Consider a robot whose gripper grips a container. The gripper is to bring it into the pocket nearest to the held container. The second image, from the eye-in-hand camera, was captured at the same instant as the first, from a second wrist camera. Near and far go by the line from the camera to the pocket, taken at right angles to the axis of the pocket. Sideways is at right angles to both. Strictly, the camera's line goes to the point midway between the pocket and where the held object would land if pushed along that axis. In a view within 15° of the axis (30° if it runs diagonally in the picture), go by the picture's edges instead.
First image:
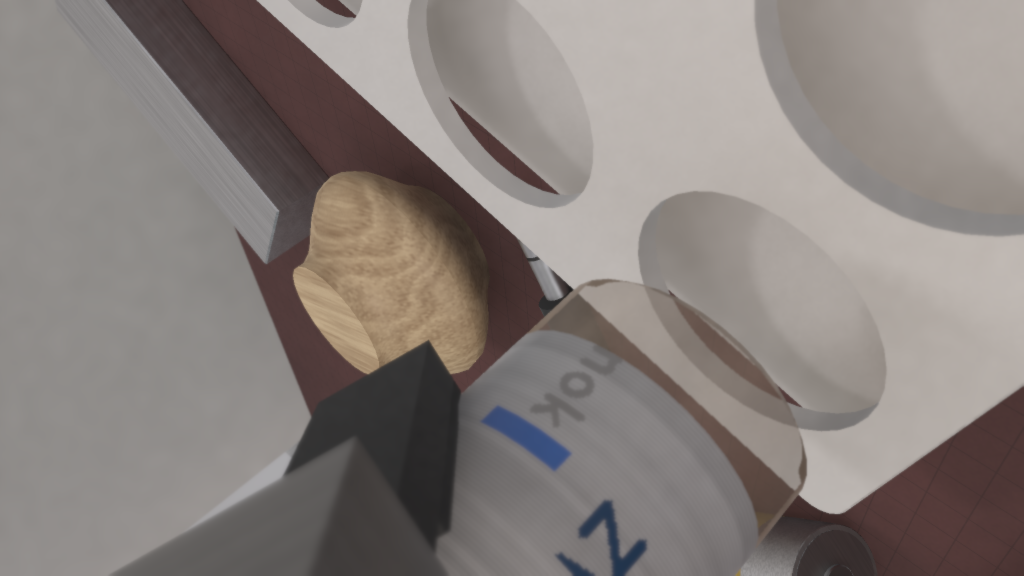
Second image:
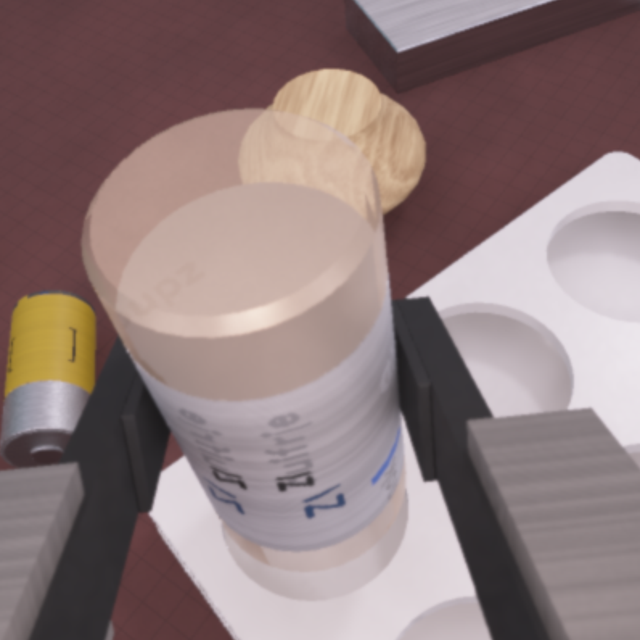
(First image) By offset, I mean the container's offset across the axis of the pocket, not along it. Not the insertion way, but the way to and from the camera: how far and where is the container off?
2.5 mm too close to the camera

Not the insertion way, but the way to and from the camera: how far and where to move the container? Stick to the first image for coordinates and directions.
2.5 mm farther from the camera

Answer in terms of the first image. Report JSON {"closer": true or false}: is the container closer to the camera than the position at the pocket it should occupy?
{"closer": true}

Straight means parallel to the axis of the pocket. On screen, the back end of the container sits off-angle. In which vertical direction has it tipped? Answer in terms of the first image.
Down

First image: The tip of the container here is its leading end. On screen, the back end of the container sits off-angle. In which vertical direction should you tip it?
Up
